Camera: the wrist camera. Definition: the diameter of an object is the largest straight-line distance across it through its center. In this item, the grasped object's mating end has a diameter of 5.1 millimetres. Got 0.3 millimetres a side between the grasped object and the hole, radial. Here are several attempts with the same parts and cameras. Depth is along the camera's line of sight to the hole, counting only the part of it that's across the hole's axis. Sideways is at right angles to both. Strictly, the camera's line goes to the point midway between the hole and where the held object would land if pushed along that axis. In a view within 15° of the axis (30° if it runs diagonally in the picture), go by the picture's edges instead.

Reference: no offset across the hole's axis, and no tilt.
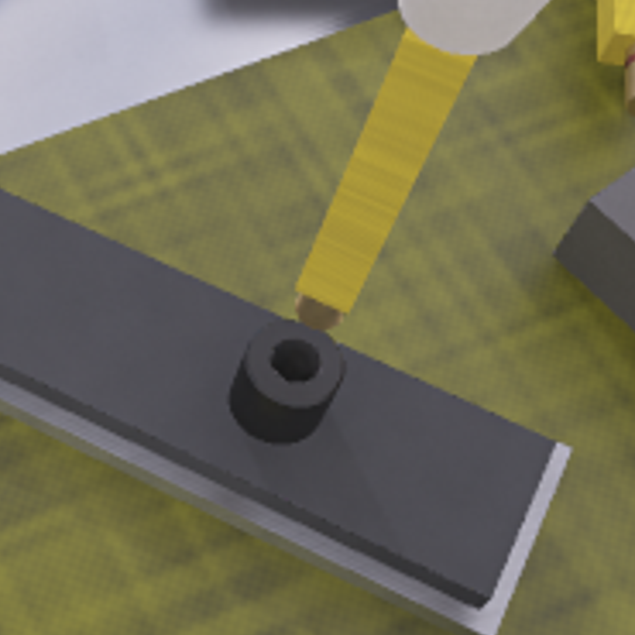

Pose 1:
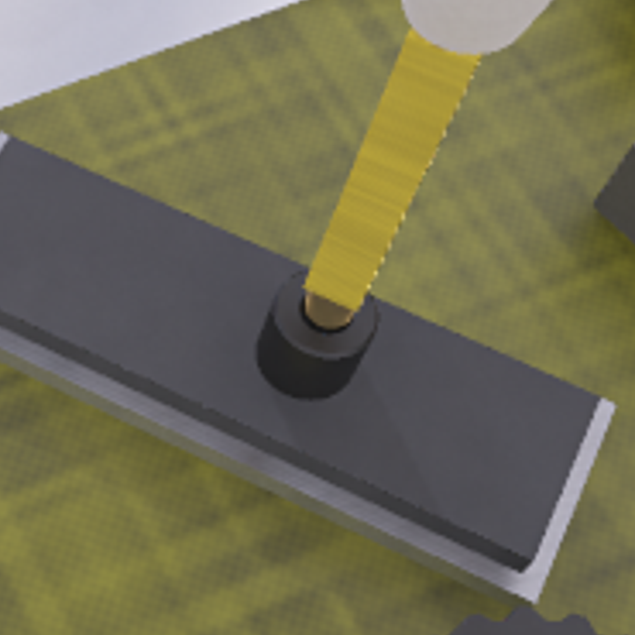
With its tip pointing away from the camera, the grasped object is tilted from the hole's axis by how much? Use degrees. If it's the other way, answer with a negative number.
0
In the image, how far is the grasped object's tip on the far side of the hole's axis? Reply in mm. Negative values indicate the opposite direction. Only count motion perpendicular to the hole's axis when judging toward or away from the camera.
0
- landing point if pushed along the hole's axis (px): (326, 312)

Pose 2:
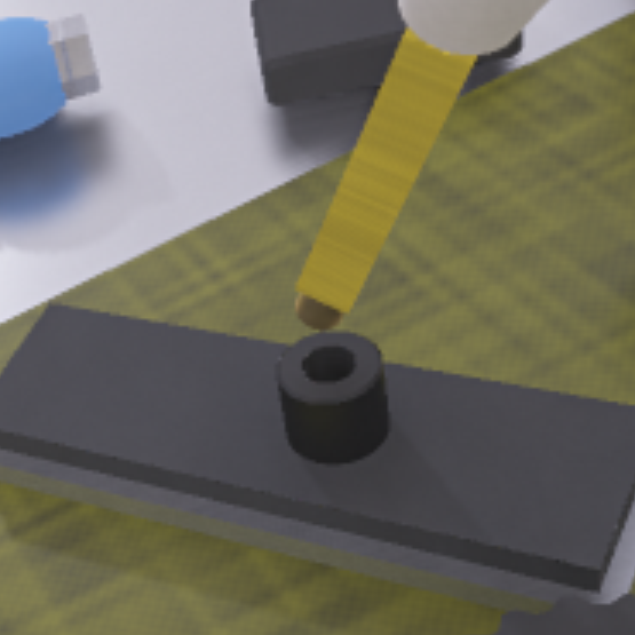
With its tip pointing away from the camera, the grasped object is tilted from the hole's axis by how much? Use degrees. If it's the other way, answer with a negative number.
18
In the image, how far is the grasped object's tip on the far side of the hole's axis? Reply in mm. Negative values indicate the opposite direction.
2
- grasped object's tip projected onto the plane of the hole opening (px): (324, 349)

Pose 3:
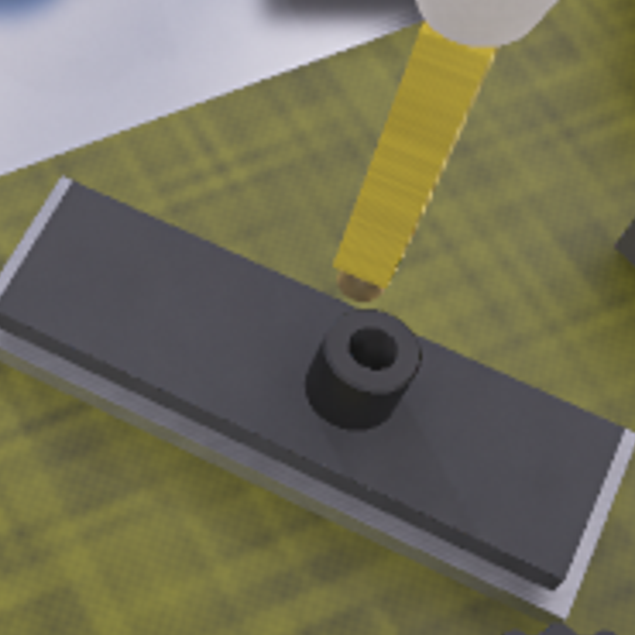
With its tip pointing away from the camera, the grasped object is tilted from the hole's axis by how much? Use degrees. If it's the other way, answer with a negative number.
5
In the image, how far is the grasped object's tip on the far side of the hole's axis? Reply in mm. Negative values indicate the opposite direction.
-3
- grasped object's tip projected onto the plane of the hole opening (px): (327, 350)
